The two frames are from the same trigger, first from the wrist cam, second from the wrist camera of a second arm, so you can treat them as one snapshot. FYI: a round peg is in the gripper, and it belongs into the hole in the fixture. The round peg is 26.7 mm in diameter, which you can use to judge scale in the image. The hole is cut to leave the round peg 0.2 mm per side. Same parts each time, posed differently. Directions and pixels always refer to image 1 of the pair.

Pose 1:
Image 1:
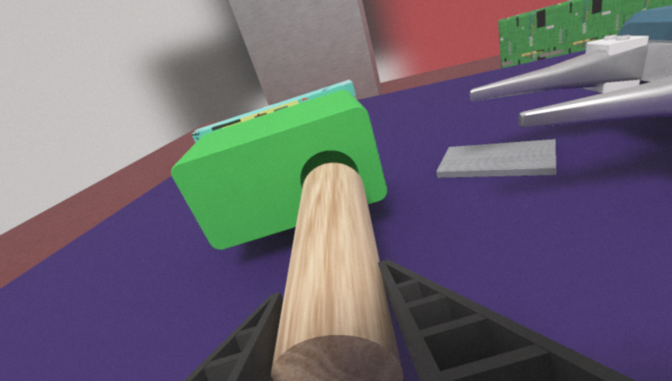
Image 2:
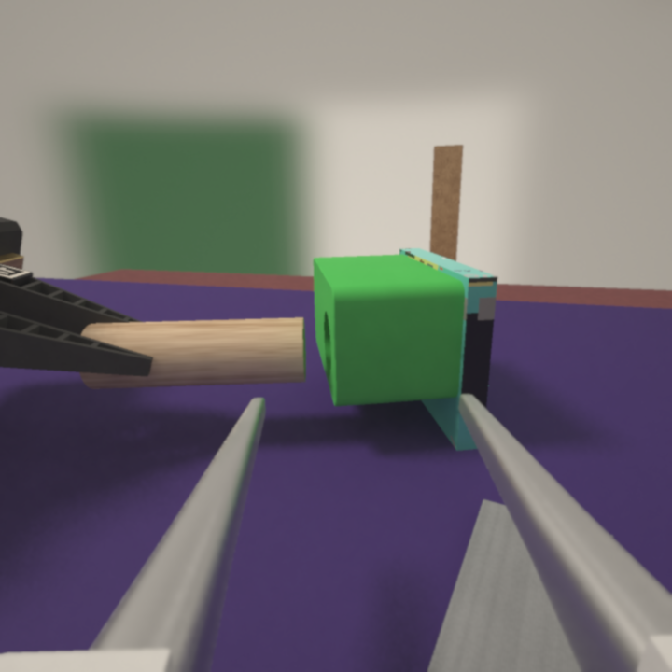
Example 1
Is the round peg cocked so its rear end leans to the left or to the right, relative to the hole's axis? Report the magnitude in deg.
left, 5°

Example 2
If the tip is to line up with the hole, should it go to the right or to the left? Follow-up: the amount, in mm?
left, 0.2 mm

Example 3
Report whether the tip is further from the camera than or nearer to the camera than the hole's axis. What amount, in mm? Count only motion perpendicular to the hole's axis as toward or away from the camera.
further, 2.2 mm

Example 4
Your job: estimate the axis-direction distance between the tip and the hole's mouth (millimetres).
9.6 mm

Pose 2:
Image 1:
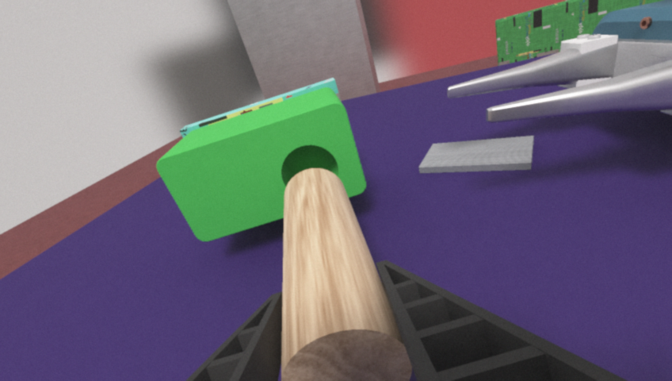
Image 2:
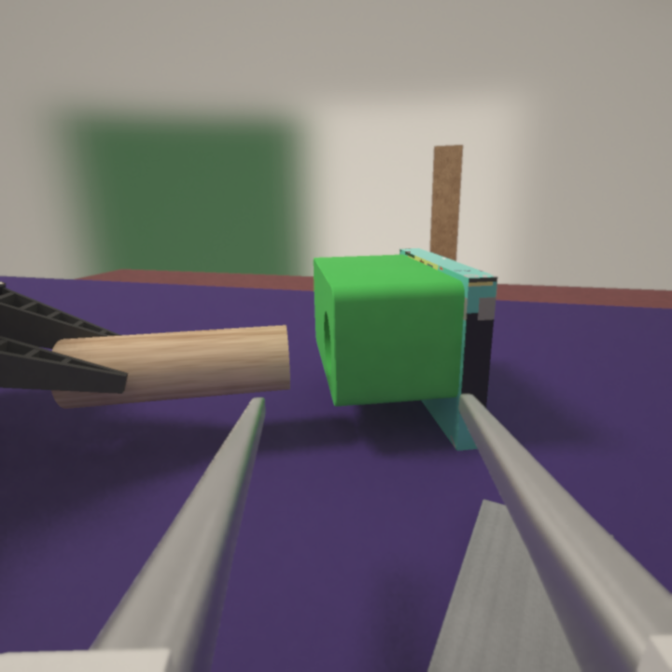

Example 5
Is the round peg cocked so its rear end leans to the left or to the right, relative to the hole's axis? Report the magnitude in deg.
right, 2°

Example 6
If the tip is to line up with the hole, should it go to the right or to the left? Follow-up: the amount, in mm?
left, 1.1 mm

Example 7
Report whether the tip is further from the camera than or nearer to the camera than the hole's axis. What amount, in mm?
further, 4.9 mm

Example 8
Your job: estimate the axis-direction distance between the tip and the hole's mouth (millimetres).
16.6 mm
